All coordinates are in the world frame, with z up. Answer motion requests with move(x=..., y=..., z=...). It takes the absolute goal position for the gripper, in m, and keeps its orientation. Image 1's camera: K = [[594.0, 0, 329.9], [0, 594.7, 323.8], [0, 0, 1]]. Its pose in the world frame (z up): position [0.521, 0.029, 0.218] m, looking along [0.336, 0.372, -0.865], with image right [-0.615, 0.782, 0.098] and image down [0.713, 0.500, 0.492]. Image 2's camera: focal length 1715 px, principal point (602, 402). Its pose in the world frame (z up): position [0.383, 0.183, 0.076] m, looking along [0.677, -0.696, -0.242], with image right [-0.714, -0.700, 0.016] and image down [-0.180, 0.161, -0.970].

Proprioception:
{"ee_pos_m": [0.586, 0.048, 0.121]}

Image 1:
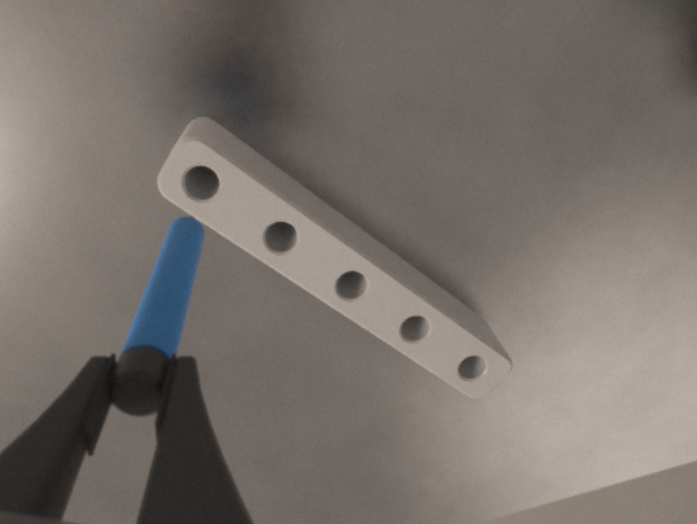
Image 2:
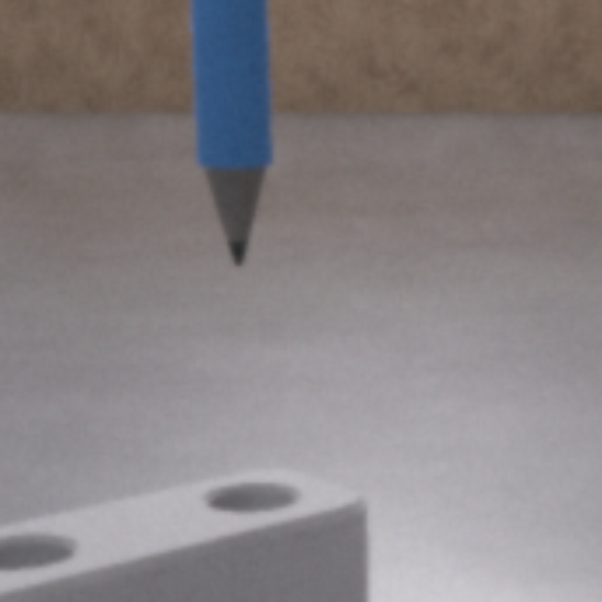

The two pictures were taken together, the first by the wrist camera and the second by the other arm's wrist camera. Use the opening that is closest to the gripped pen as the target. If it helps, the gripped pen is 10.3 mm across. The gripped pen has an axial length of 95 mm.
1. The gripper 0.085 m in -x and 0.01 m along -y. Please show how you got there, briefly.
Now at [0.586, 0.048, 0.121]
Move by [-0.085, -0.010, 0.000]
x: 0.586 - 0.085 = 0.501
y: 0.048 - 0.010 = 0.038
z: 0.121 + 0.000 = 0.121
Answer: move(x=0.501, y=0.038, z=0.121)
